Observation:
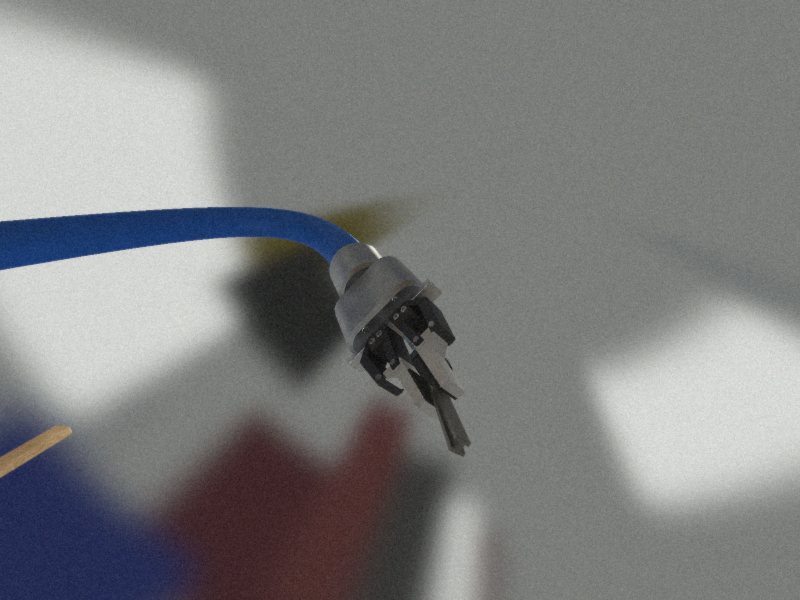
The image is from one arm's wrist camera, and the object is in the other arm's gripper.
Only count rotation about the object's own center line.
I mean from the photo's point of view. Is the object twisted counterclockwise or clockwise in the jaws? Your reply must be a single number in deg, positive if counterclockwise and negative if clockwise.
17
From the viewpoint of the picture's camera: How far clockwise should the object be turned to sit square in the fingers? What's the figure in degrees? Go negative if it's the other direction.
17
